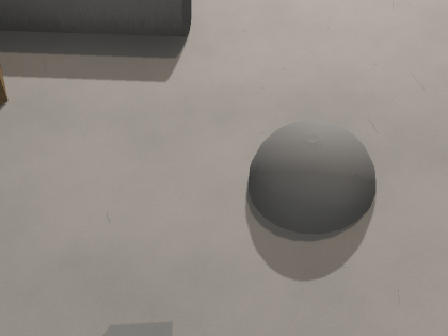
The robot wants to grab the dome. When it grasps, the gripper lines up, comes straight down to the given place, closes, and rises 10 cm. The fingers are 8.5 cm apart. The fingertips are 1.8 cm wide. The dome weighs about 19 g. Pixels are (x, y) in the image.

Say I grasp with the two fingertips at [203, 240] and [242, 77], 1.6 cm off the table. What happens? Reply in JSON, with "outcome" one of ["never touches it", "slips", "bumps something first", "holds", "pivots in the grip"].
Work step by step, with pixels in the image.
Way in: clear.
Between the pads: nothing. They close 0.5 cm to the side of it.
Answer: {"outcome": "never touches it"}
